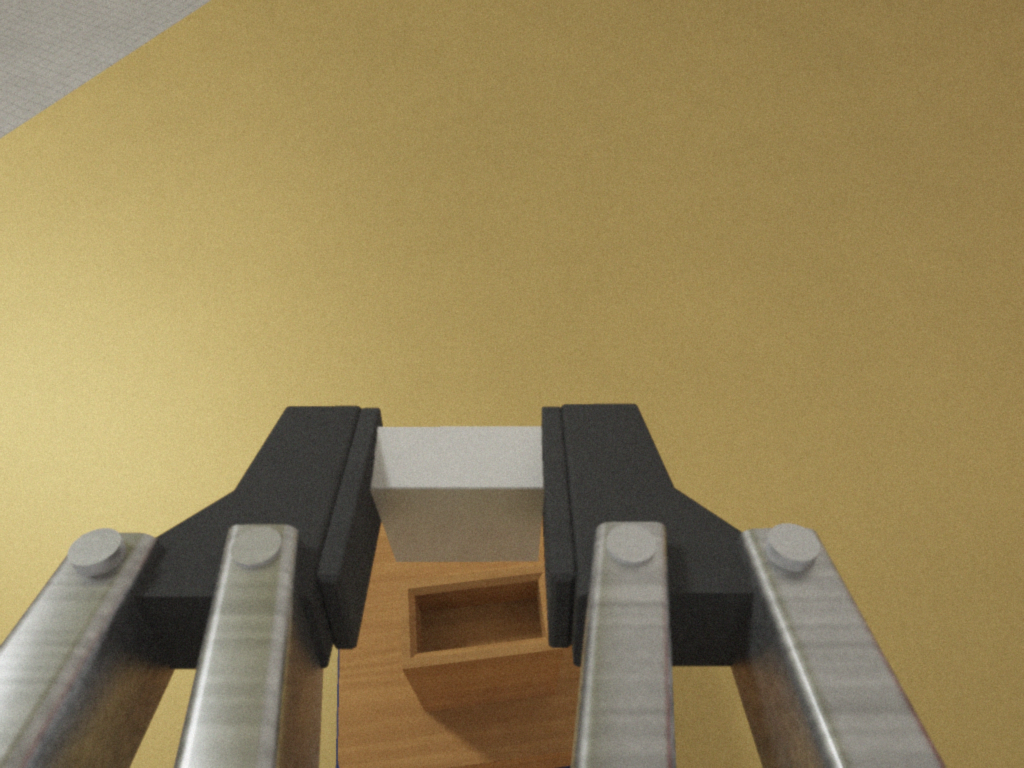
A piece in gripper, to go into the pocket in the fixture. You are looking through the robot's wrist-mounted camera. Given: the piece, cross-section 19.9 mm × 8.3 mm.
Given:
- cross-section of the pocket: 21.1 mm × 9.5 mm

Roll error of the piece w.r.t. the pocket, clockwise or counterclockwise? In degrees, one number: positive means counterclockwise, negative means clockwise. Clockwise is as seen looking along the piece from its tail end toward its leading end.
-7

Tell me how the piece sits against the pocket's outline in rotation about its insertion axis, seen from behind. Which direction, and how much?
Clockwise, 7 degrees

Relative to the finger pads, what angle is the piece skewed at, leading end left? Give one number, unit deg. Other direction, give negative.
1

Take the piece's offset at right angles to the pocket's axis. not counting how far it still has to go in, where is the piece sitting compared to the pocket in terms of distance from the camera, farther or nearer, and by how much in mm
farther, 4.8 mm

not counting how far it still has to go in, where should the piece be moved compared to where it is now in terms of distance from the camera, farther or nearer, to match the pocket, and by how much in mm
nearer, 4.8 mm

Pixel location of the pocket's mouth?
(479,614)

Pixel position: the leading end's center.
(468,534)

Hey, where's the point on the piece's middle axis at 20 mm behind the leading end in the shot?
(460,468)

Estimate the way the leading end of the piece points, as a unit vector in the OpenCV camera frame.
[0.00, 0.57, 0.82]

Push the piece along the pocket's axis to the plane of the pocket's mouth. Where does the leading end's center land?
(475,586)
